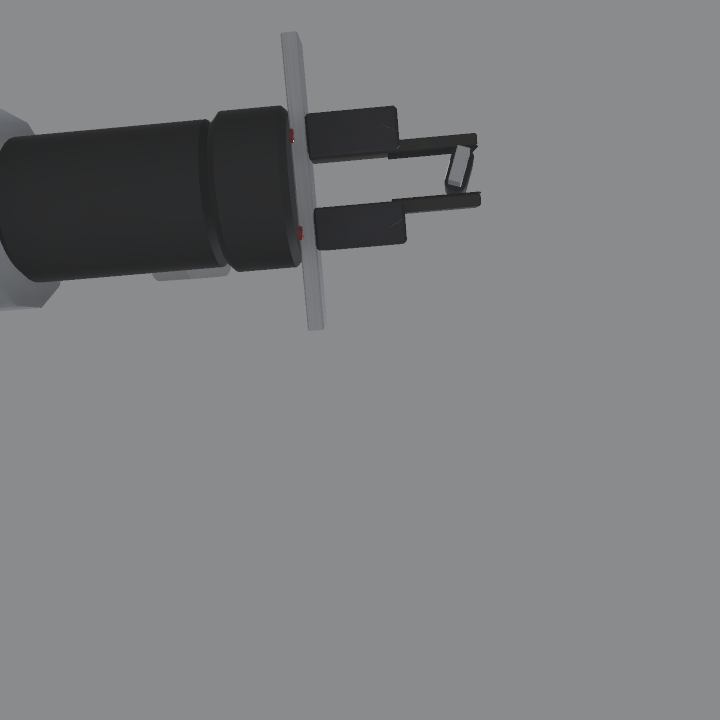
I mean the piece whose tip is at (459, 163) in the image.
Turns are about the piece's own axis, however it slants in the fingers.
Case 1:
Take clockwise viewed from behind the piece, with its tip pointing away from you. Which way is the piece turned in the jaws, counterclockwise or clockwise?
Counterclockwise
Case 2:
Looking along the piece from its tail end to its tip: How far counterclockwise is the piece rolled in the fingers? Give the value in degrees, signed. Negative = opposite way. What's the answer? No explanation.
19.4
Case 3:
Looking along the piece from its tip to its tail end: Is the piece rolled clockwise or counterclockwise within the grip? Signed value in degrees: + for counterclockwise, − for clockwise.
-19.4
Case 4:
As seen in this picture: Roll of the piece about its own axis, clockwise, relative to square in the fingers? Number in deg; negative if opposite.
19.4
